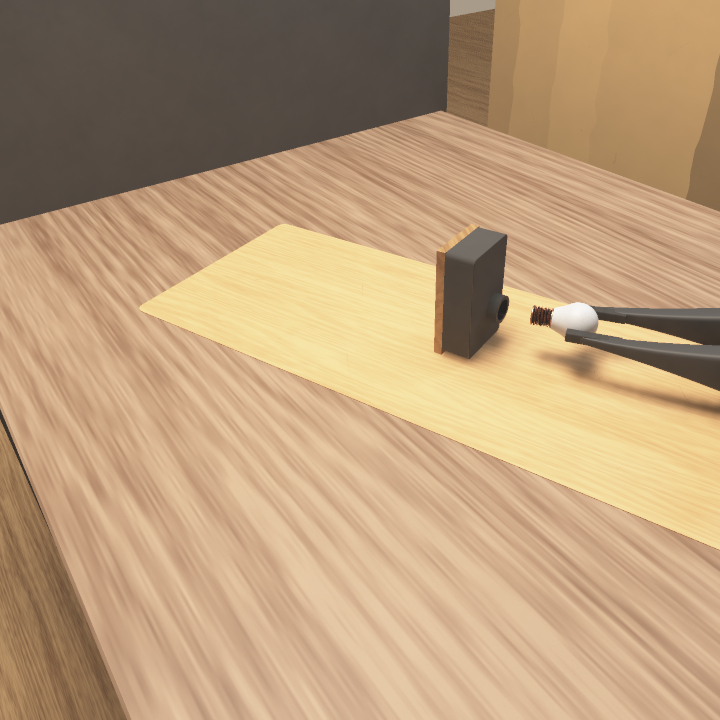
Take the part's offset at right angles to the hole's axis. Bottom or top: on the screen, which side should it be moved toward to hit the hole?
bottom
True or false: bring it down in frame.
True
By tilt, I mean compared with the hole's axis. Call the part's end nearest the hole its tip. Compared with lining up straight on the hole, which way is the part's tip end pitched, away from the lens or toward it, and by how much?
Toward the lens, 12°
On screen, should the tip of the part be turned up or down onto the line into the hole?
up
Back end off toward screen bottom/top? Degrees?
Toward screen top, 7°
